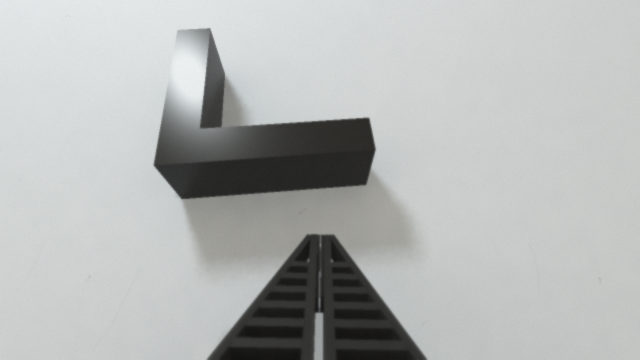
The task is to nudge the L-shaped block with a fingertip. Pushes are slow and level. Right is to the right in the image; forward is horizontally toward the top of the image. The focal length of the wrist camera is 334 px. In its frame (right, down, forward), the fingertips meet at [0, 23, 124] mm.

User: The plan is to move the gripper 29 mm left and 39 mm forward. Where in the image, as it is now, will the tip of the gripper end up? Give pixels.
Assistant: [253, 152]

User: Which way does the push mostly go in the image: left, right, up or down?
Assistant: up

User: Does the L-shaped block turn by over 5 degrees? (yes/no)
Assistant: no
